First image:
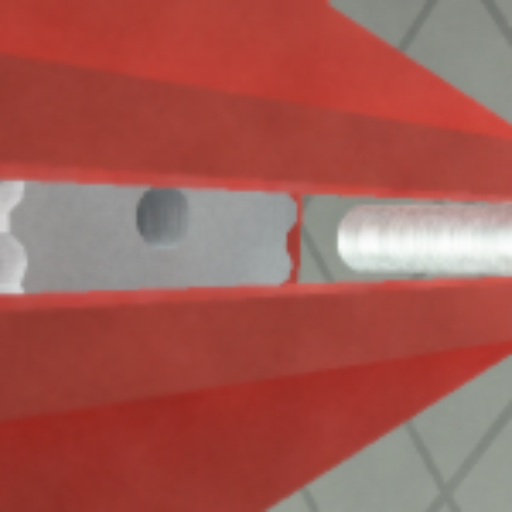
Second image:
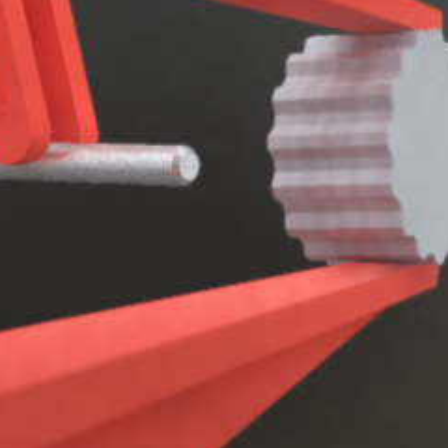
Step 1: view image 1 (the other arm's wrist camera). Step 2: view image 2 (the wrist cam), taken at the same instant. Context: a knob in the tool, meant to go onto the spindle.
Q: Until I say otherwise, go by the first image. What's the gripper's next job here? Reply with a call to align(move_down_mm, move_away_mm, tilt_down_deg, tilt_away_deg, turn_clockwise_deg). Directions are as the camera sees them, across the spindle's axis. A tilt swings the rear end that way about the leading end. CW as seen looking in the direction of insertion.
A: align(2.2, 3.3, -1, 3, 0)
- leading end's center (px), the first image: [164, 217]
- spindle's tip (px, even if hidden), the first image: [358, 238]
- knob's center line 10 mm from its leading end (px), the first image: [105, 219]
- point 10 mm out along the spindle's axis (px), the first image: [293, 238]
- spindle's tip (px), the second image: [189, 166]
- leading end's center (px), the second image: [331, 149]
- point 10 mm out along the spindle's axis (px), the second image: [242, 167]
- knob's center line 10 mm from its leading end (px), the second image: [390, 147]
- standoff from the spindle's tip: 27.3 mm
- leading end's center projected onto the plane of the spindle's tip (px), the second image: [181, 146]
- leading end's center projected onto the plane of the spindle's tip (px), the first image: [331, 216]
